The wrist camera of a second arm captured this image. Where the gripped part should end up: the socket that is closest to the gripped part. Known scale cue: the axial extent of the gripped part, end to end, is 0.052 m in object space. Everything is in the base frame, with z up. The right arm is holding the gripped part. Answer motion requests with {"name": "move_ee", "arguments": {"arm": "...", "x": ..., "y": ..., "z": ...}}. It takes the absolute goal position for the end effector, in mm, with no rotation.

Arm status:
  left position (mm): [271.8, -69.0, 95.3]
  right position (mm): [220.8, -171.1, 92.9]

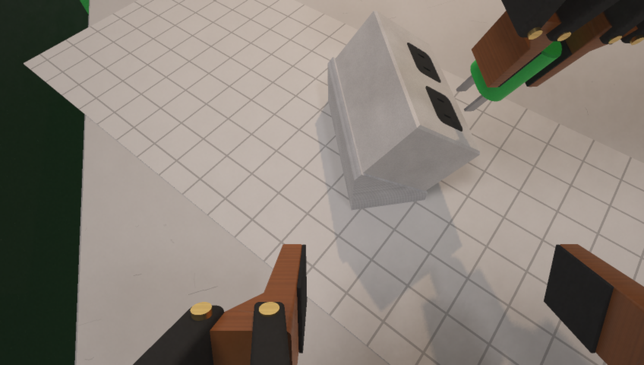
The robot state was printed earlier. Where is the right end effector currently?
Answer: [220.8, -171.1, 92.9]
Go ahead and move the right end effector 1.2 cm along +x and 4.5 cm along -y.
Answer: {"name": "move_ee", "arguments": {"arm": "right", "x": 232.8, "y": -216.1, "z": 92.9}}
